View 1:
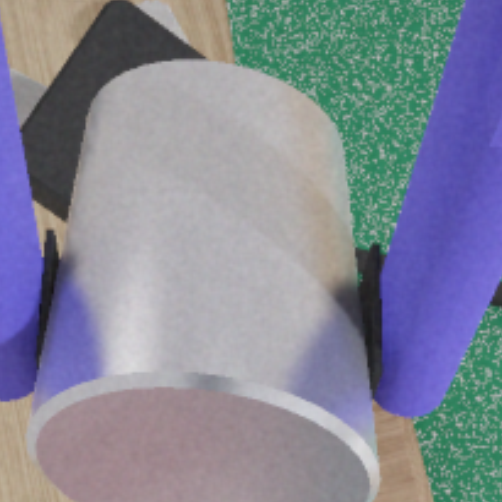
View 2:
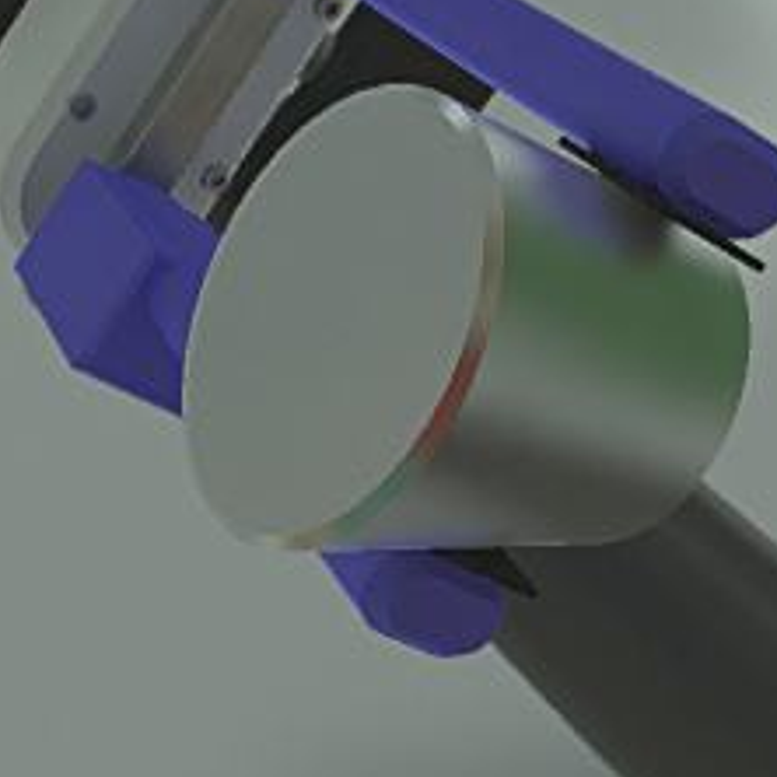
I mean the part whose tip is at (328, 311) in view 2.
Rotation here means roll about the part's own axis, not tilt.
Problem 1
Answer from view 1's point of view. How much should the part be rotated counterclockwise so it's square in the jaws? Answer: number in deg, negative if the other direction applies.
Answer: 9
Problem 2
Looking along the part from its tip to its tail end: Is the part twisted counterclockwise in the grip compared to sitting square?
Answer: Yes
